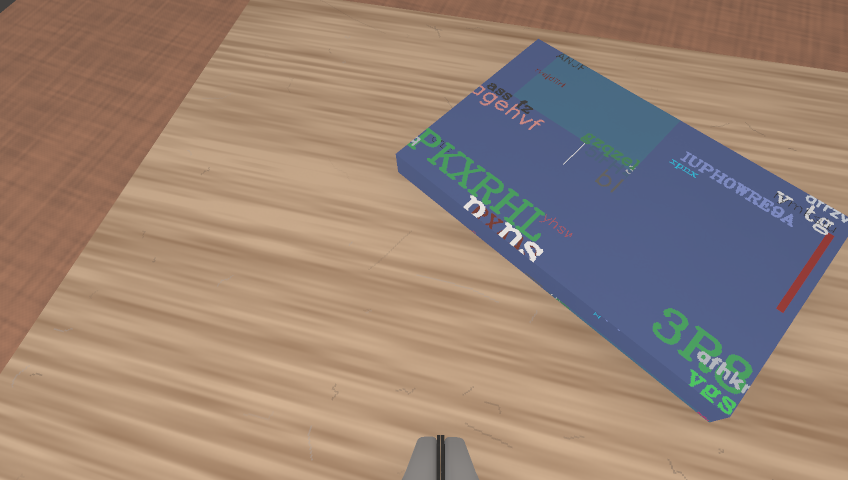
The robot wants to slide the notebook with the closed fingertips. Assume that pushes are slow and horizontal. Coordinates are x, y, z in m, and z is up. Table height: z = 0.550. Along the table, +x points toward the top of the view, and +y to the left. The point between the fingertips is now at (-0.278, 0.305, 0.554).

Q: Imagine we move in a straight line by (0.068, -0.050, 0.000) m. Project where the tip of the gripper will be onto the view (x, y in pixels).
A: (579, 232)

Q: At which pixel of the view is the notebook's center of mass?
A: (607, 194)

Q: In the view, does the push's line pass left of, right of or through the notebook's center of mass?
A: Through it

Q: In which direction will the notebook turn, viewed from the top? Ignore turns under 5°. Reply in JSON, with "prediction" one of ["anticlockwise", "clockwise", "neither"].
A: {"prediction": "neither"}

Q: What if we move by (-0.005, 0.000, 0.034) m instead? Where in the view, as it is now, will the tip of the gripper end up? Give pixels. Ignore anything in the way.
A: (441, 460)

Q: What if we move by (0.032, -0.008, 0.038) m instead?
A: (473, 290)
